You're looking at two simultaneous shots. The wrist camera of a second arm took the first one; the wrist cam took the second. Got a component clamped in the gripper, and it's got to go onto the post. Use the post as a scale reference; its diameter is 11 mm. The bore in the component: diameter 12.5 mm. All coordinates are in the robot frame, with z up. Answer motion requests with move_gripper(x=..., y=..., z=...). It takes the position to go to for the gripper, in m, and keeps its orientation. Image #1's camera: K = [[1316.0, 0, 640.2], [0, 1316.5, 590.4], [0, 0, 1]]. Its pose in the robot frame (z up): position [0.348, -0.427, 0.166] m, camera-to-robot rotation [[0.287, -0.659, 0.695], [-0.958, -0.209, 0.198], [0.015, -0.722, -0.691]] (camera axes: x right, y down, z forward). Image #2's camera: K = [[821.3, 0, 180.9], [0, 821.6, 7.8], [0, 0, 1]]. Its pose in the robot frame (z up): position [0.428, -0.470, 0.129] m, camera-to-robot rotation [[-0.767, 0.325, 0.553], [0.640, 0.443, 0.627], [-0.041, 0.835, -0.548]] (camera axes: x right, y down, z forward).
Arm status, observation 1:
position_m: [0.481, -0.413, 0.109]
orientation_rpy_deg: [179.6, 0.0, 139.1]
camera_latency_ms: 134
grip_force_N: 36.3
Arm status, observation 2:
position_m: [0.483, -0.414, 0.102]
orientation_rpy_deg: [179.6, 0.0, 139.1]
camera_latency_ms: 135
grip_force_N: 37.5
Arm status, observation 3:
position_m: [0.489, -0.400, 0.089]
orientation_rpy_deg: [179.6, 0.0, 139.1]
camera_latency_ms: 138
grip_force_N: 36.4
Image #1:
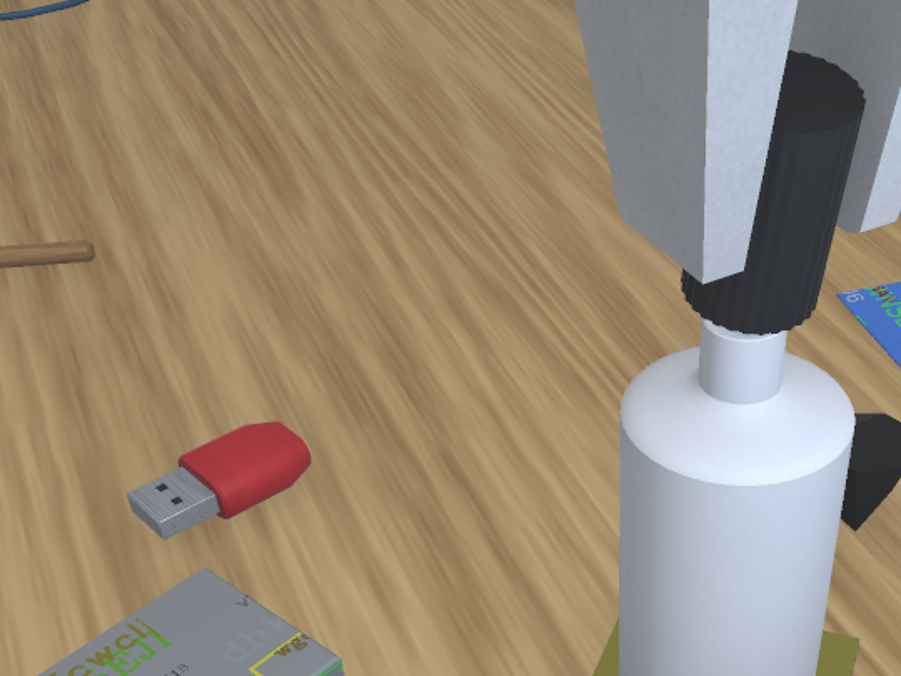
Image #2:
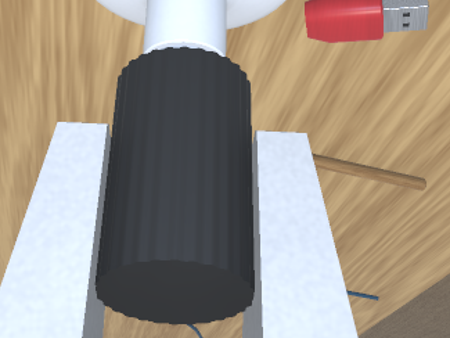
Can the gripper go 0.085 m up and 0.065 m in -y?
move_gripper(x=0.489, y=-0.465, z=0.174)
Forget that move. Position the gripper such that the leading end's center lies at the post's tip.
move_gripper(x=0.489, y=-0.400, z=0.085)
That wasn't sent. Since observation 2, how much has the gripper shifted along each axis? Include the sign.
[0.006, 0.014, -0.013]
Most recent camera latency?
138 ms
